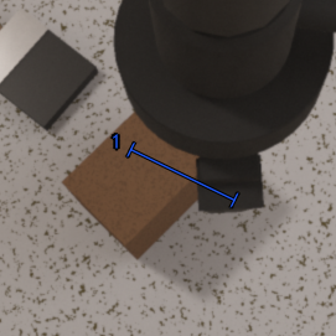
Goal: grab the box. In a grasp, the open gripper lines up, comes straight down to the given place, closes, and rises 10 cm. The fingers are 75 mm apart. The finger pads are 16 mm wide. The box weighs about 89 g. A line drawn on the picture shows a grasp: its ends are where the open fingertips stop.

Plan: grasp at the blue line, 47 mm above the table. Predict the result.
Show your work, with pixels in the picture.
Open fingertips: (130, 149) and (234, 200)
Way in: a finger hits the box at (118, 147).
Answer: A finger hits the box on the way in.
